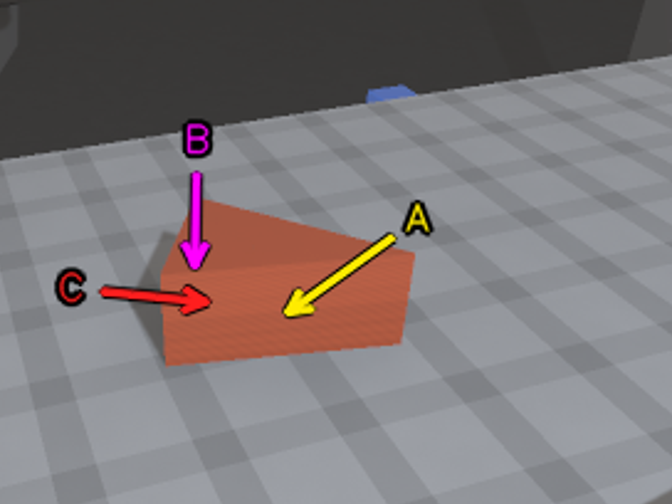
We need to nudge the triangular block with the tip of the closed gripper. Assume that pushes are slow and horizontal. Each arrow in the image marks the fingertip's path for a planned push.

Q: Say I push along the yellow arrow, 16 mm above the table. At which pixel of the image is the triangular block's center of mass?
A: [253, 285]

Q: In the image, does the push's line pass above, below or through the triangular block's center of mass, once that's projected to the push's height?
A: Below it

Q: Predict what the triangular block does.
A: It slides, and turns clockwise by about 45° (seen from above).
